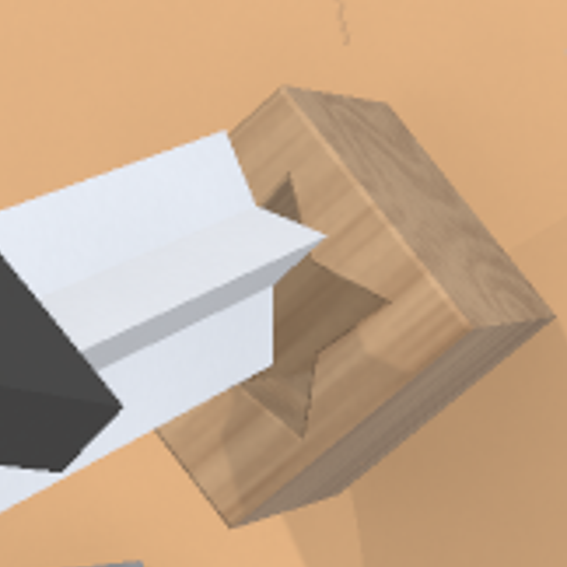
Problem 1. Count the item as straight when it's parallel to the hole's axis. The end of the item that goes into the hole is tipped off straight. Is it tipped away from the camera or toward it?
toward
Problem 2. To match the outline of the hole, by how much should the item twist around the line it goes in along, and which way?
Clockwise, 5°.
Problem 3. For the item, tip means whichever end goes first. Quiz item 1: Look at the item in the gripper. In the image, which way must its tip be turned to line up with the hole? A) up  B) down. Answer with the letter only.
B
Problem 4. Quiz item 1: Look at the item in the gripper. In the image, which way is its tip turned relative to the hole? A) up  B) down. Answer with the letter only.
A
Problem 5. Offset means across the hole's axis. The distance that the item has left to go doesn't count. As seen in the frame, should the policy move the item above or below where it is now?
Below
